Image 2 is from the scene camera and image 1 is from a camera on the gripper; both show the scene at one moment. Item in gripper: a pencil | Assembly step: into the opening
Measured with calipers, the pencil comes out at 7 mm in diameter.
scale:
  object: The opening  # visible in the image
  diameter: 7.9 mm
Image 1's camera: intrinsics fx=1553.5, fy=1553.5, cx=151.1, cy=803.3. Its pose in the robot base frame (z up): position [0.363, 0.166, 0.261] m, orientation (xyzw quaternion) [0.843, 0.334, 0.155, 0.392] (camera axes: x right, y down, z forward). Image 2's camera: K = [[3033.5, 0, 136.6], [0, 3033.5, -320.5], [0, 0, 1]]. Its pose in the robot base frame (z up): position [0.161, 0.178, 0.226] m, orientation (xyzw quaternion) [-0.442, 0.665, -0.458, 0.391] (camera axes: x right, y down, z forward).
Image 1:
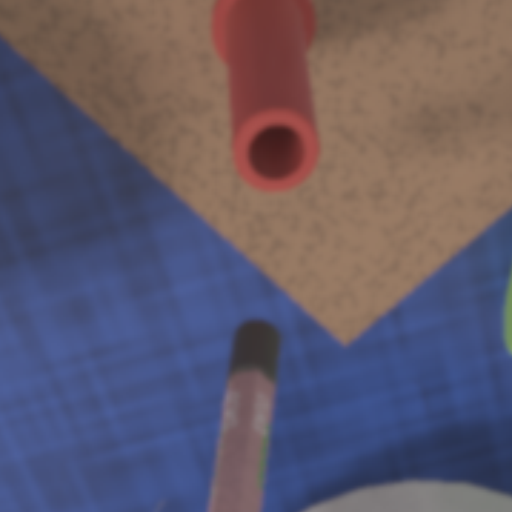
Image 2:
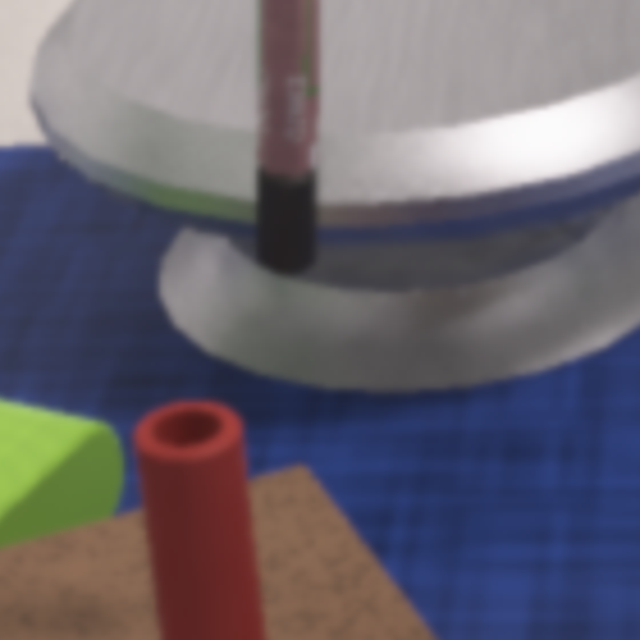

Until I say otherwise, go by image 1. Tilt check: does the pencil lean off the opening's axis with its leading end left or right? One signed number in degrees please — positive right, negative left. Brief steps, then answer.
Leading end at x=257, y=336
30 mm back along its center line: x=240, y=465
If it were straight, that would be at x=267, y=465
The difference has a component of 26.9 px left
At about 7.6 px/mm, that's 26.9 / 7.6 = 3.5 mm
Its tail end leans asin(3.5 / 30) = 7° that way, so its leading end points right
Answer: 7
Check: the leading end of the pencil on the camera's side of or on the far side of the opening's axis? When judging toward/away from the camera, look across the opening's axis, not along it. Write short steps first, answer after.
Image 1: leading end at x=257, y=336, opening at x=276, y=152
Image 2: leading end at x=286, y=264, opening at x=187, y=428
Let g be the gap along the axis, d the offset away from image 1's camera, and s the offset to the right in image 1
s ≈ -4.9 mm
In image 1 it looks 23.9 mm out along the axis: 0.46 g + 0.89 d + 0.02 s = 23.9
In image 2 it looks 16.6 mm out along the axis: 0.87 g + 0.45 d + 0.2 s = 16.6
Solving: g = 8.5 mm, d = 22.5 mm
Answer: far side
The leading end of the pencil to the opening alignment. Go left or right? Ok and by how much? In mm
4.9 mm right
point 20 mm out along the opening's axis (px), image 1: x=284, y=229
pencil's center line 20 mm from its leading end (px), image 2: x=288, y=108
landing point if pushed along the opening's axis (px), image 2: x=294, y=330
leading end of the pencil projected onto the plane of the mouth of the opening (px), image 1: x=255, y=303
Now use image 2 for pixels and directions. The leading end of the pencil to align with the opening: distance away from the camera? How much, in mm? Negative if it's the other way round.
-19.0
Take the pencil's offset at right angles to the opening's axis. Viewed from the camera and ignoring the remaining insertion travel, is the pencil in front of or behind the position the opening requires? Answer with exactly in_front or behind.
behind
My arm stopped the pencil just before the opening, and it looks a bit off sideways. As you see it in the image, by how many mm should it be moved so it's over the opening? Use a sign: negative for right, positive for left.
+13.2 mm
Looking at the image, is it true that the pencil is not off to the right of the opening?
No
